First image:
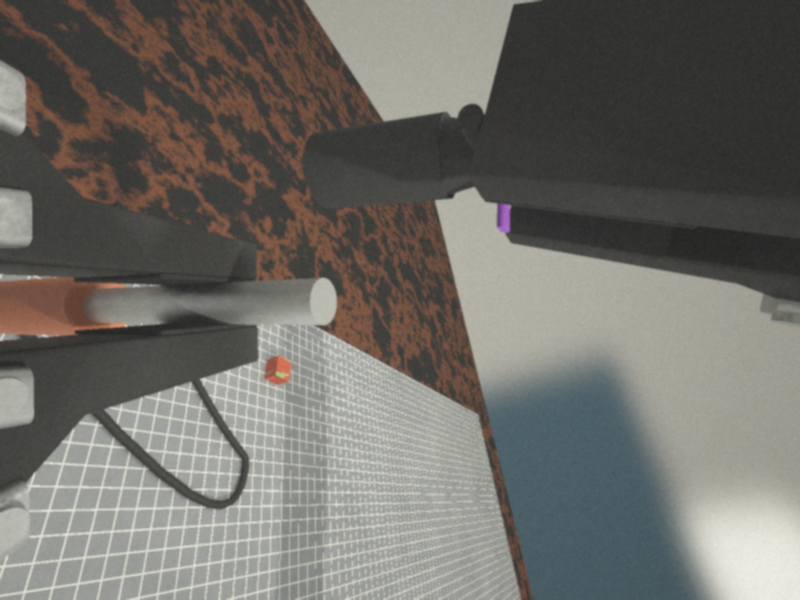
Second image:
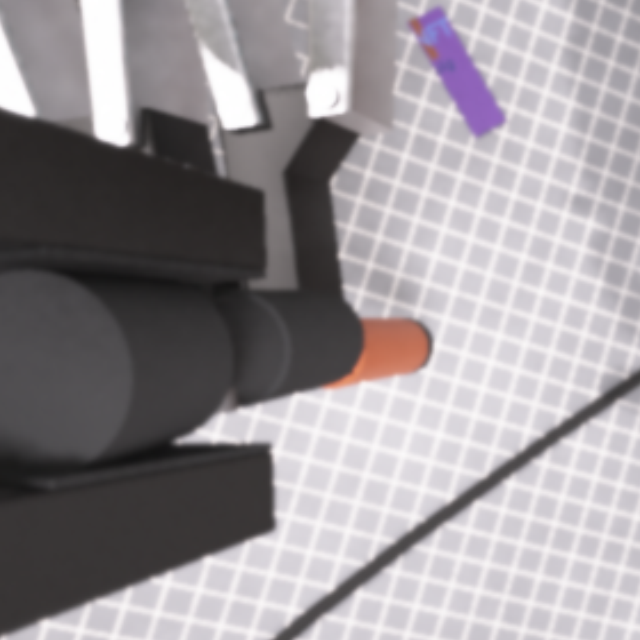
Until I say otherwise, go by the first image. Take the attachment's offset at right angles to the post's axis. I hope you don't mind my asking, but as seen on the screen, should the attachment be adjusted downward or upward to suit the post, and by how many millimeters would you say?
Downward, 25 mm
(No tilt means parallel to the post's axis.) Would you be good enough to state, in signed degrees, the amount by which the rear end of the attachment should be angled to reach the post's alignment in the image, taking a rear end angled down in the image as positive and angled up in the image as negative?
-2°
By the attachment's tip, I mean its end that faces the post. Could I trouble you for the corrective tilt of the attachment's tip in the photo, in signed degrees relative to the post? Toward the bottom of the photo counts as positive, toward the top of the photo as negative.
+2°
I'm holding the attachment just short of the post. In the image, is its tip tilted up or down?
Up
